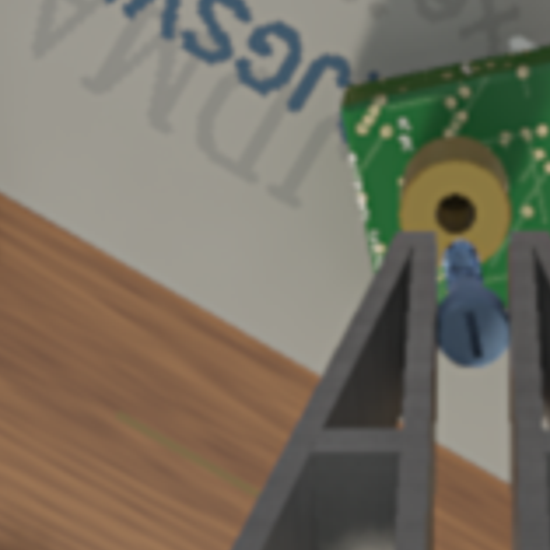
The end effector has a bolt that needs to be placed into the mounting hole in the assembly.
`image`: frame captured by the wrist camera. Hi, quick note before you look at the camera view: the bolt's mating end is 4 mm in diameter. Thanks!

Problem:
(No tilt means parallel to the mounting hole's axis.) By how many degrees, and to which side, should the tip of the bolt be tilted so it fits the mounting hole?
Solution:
3° to the right
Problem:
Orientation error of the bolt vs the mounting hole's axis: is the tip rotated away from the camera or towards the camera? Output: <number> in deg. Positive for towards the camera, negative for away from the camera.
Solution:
+6
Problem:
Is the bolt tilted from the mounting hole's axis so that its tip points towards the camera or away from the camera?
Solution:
towards
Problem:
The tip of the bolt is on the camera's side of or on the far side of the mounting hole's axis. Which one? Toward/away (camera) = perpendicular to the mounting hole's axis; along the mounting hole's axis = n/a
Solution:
camera's side
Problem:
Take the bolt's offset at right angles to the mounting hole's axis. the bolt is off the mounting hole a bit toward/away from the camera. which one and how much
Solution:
toward, 3 mm
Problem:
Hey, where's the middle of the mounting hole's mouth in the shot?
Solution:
(455,214)
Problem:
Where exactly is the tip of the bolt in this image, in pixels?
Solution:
(460,256)
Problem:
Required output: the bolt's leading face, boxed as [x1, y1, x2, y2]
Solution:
[442, 239, 478, 273]
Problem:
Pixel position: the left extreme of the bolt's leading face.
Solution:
(442,257)
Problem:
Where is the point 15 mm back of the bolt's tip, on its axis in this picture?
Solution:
(470,317)
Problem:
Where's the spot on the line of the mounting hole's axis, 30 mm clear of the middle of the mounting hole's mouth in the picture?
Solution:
(459,292)
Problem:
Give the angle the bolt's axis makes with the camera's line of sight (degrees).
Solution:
24°
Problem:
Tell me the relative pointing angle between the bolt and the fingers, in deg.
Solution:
17°
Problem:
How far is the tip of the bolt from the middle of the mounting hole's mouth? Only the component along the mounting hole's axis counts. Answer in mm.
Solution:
27 mm
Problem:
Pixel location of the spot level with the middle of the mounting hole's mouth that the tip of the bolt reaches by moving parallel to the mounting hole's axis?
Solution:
(456,190)
